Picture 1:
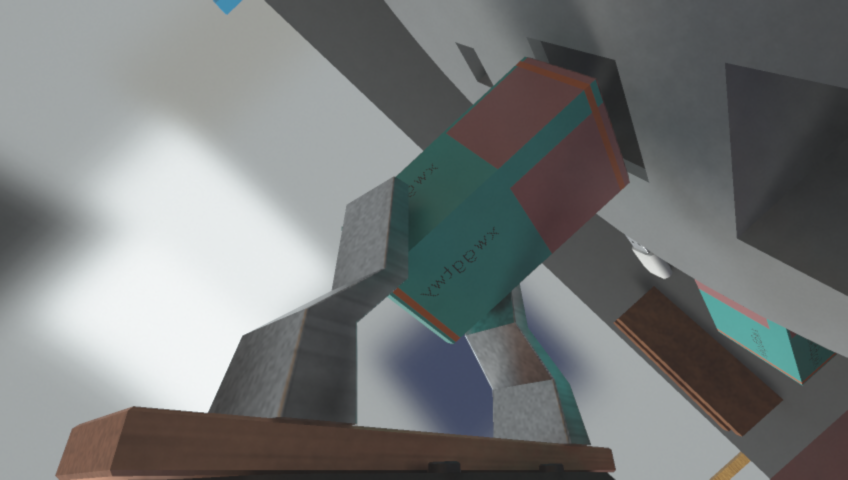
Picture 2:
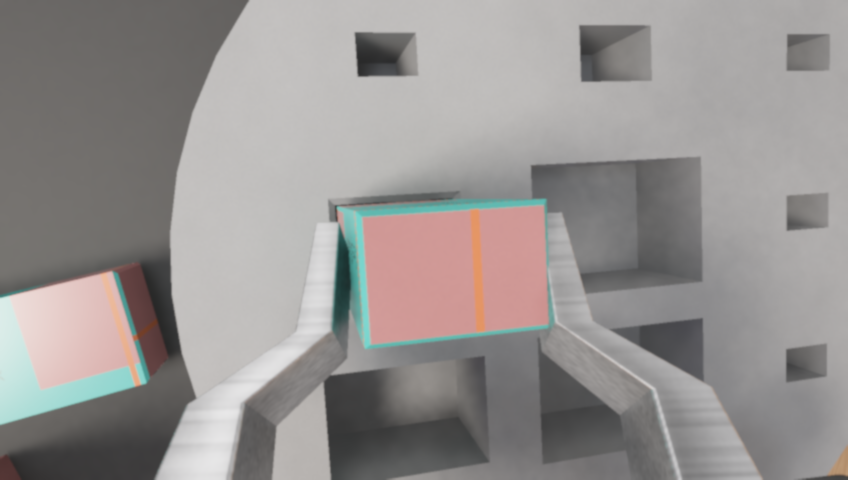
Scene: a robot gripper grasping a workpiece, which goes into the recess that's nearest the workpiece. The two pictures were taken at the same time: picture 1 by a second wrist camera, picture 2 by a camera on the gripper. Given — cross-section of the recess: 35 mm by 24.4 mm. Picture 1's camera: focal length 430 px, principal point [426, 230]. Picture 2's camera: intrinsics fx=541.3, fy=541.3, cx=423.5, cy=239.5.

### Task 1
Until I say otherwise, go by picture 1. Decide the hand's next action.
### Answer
It's lined up and straight, so push it straight in.
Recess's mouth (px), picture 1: [589, 111]
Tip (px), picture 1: [581, 118]
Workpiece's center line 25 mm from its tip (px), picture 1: [507, 186]
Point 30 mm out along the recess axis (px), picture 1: [500, 193]
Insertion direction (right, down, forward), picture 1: [0.74, -0.68, -0.02]
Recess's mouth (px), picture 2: [398, 243]
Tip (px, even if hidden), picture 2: [399, 243]
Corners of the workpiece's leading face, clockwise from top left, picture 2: [340, 209], [452, 202], [456, 275], [346, 286]
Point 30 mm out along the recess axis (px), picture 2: [419, 253]
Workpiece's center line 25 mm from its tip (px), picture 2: [416, 251]
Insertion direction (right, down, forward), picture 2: [-0.21, -0.08, 0.97]
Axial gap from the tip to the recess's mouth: 3 mm
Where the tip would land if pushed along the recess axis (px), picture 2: [398, 242]
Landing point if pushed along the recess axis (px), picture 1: [588, 111]
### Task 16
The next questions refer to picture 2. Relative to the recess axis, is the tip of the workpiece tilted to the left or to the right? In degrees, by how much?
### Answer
0°
